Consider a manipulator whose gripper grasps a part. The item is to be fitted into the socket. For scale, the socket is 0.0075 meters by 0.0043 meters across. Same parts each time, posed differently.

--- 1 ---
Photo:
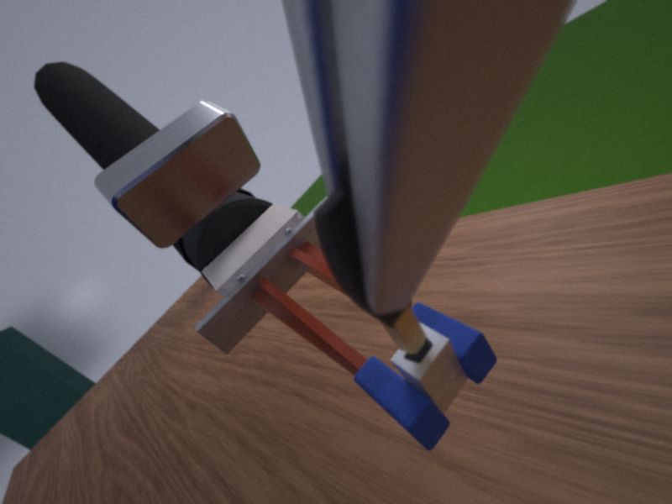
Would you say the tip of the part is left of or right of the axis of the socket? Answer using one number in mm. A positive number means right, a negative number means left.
0
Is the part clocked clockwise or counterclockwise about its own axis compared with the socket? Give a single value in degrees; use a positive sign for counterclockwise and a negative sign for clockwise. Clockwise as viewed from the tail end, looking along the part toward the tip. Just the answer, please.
0.0
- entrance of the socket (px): [419, 349]

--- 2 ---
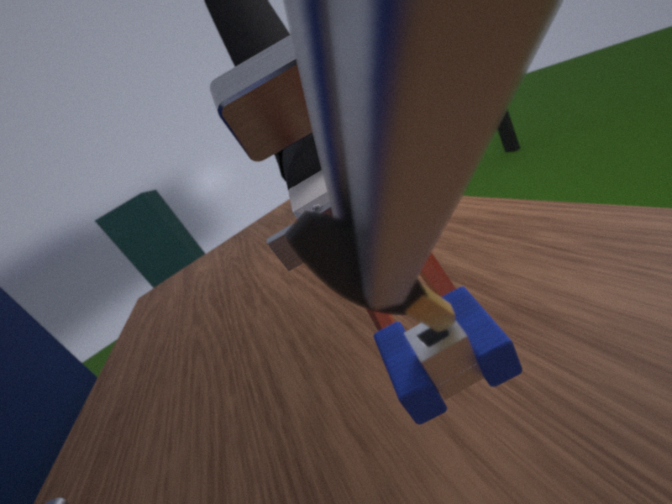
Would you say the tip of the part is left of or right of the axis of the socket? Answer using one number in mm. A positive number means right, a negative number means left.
4
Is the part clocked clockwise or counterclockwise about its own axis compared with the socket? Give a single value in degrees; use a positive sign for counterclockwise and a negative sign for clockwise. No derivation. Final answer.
0.0
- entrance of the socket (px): [434, 334]

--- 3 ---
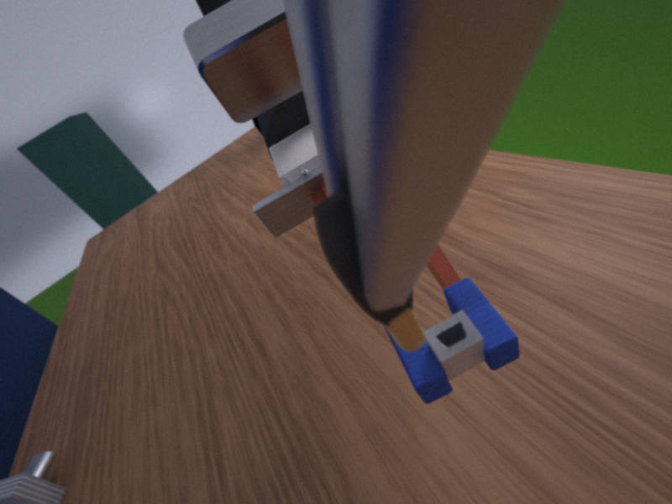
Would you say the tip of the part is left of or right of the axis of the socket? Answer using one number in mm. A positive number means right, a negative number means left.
-9
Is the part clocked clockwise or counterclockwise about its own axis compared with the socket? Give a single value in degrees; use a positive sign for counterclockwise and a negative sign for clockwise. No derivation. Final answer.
8.6
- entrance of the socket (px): [452, 335]

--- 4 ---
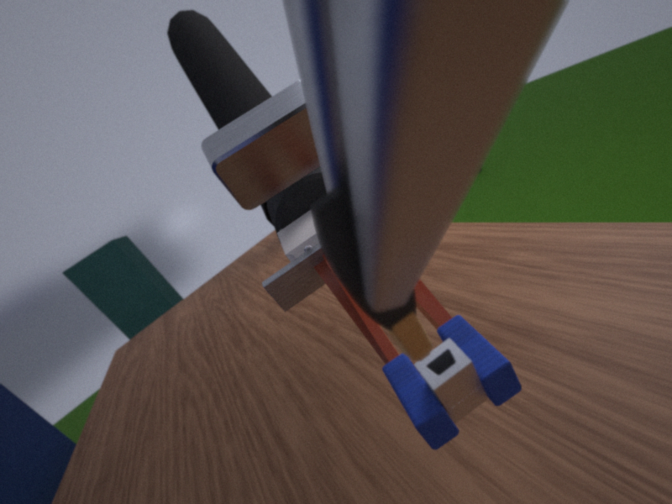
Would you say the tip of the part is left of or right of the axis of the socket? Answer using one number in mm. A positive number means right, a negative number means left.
-3
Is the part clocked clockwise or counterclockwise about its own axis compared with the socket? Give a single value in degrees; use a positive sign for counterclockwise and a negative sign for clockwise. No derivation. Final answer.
0.4
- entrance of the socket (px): [441, 362]

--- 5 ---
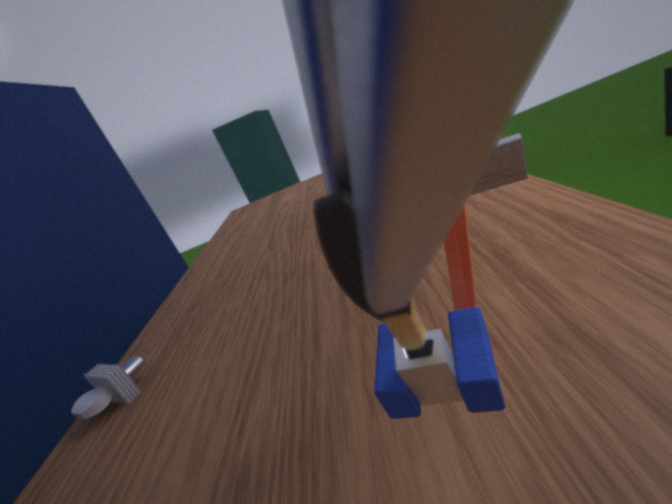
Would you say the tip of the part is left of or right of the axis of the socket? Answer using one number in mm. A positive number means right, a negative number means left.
0
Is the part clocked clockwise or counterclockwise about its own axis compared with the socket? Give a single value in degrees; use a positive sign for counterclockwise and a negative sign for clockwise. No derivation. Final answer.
0.0
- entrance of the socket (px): [418, 349]

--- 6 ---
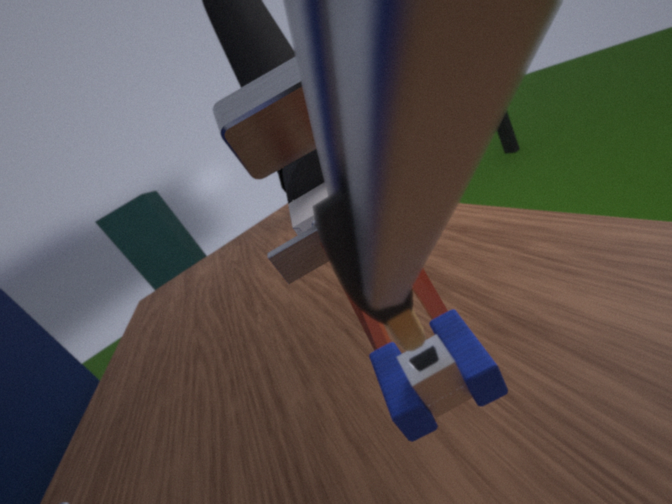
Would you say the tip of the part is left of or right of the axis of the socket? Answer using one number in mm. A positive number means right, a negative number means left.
0
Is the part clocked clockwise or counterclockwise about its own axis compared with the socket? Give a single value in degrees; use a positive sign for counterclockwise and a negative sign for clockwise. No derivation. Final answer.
0.0
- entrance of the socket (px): [424, 359]

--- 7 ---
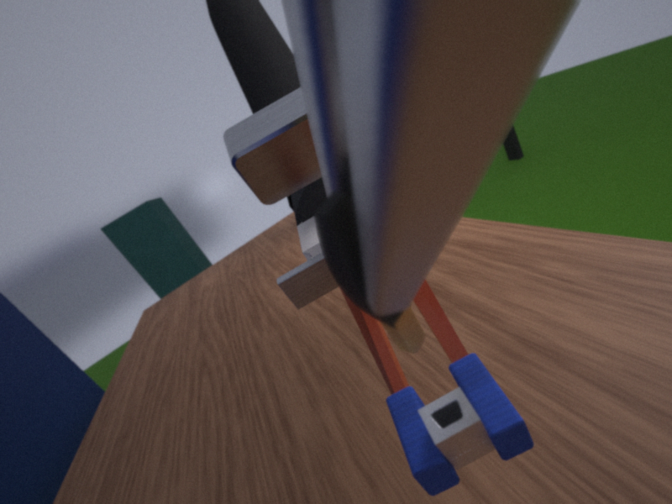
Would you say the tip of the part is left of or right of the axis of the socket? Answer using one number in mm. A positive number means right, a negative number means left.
-1
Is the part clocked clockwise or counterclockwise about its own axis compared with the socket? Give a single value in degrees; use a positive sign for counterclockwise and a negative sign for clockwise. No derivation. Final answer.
29.7
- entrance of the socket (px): [447, 414]

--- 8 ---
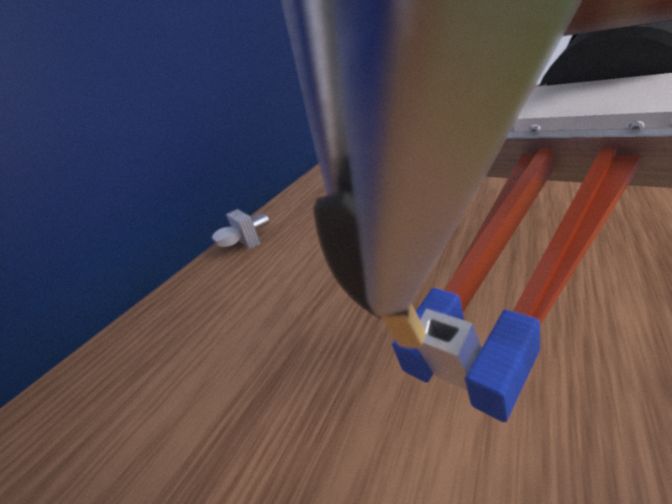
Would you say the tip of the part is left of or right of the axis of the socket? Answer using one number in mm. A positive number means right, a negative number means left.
-7
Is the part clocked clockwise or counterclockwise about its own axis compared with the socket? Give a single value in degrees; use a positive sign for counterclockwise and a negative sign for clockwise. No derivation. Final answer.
23.8
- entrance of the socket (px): [440, 330]
